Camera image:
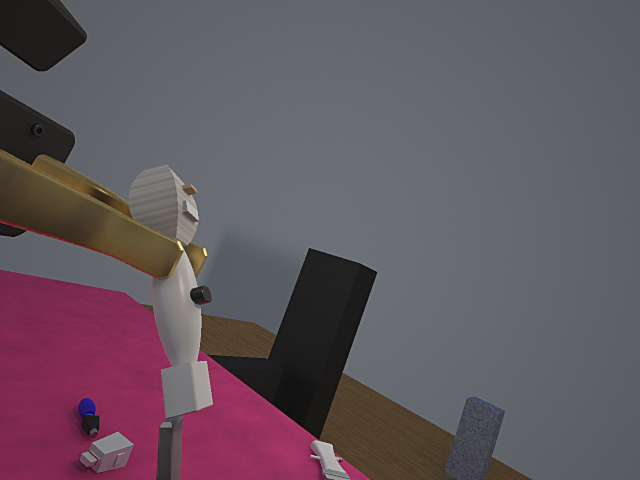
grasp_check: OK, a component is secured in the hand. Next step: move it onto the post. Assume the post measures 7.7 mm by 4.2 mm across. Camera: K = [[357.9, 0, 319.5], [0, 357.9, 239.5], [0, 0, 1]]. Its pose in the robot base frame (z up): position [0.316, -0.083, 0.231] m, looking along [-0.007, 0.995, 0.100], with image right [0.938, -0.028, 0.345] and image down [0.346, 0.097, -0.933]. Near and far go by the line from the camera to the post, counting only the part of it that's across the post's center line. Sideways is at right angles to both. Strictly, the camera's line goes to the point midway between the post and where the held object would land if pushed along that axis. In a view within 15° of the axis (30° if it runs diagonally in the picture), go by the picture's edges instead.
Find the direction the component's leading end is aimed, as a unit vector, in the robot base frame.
[0.55, -0.22, -0.81]
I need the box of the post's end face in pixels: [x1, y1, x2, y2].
[162, 414, 180, 422]
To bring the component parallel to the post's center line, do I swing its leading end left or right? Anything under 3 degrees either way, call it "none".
left
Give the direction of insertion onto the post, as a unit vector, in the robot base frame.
[0.34, -0.02, -0.94]
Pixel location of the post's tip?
(171,418)
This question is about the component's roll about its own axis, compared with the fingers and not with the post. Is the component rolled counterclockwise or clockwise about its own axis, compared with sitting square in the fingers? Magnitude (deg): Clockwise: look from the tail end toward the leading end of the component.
counterclockwise, 1 degree
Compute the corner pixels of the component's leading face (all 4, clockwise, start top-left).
(164,419), (184,412), (213,404), (197,411)
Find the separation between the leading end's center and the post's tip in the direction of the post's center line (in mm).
2.3 mm
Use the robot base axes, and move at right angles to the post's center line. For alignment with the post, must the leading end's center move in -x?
yes
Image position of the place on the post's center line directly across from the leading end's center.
(171,410)
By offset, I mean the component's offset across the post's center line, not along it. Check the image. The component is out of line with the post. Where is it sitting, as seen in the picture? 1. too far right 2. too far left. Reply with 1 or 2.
1
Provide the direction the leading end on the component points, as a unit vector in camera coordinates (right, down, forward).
[0.24, 0.92, -0.31]
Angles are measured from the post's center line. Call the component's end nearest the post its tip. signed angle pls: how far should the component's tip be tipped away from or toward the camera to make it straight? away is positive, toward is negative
+16°
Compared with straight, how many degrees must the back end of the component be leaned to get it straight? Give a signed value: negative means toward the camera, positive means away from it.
-16°
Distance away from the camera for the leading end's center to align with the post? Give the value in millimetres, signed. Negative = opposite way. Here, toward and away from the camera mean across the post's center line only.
3.4
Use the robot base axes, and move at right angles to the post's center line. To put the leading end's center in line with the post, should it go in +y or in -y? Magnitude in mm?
+y, 1.6 mm
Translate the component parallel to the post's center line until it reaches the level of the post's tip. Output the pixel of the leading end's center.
(190,420)
